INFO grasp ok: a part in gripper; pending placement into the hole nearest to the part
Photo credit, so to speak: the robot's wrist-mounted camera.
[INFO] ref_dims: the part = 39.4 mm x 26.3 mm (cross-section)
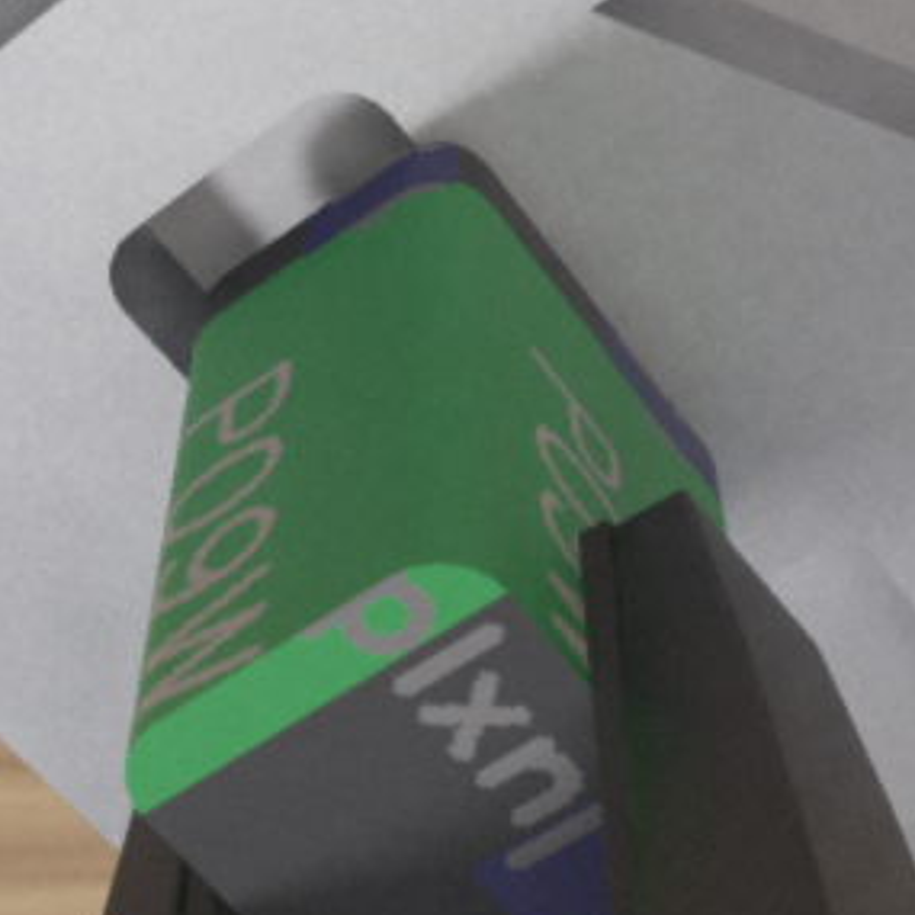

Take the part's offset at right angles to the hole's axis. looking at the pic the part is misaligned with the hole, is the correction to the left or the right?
to the left
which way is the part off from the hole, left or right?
right
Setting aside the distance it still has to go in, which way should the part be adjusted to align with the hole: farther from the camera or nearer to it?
Nearer
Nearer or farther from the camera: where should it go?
nearer
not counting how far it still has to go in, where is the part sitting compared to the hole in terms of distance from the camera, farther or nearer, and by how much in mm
farther, 3 mm
